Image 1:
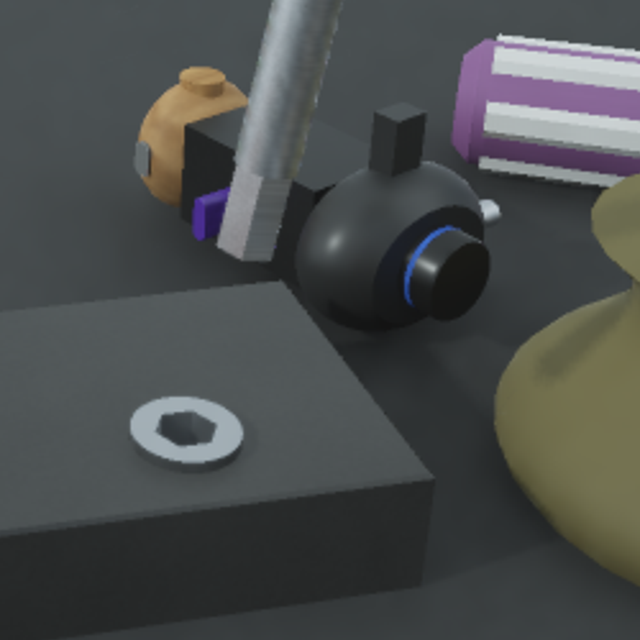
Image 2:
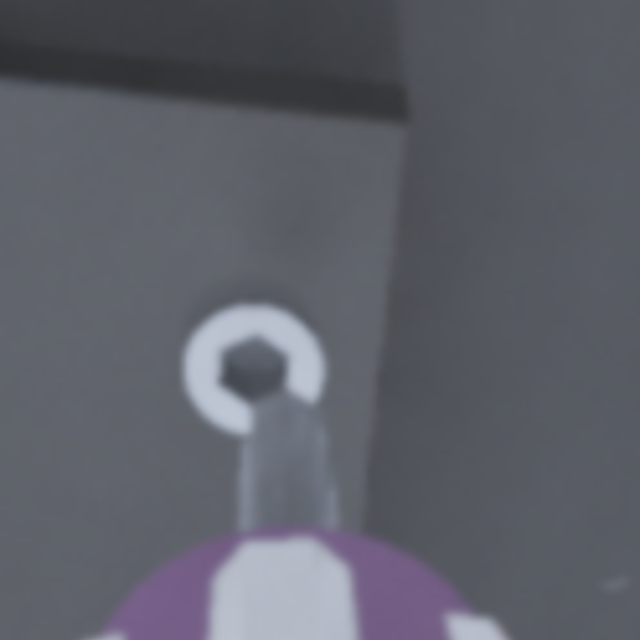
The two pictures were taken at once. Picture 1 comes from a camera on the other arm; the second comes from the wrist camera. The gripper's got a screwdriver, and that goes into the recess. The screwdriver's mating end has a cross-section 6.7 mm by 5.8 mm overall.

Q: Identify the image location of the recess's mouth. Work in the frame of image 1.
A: [186, 428]
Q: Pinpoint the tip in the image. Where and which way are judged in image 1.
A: [244, 250]
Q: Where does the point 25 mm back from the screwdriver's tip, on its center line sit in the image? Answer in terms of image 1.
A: [300, 30]
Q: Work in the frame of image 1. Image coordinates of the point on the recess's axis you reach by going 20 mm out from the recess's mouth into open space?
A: [195, 274]
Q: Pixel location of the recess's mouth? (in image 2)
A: [253, 370]
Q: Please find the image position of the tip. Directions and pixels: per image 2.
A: [285, 426]
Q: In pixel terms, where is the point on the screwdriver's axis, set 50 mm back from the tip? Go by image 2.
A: [290, 598]
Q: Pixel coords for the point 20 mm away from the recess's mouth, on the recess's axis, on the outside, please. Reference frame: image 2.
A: [245, 451]
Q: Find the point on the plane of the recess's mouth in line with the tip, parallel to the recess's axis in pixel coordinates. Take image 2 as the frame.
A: [290, 330]
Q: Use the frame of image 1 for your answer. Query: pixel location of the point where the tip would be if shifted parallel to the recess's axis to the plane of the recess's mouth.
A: [231, 439]
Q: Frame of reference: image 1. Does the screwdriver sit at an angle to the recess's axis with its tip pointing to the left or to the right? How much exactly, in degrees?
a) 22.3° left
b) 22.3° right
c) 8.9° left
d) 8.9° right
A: c
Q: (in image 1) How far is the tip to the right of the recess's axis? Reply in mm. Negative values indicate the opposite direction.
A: 5
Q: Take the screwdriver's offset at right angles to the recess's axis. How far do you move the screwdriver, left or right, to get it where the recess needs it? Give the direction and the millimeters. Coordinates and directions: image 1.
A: 5 mm left
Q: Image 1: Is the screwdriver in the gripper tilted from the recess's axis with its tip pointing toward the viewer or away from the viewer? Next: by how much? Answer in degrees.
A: Toward, 2.9°
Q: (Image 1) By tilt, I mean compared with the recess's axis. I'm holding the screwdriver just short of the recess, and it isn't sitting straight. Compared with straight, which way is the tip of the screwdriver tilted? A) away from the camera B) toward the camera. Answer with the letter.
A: B
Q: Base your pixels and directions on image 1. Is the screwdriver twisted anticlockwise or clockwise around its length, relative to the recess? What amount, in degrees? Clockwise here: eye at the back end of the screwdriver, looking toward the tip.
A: Anticlockwise, 1.5°
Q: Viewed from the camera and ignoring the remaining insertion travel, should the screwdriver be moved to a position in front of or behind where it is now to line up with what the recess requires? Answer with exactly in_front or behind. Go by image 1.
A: behind
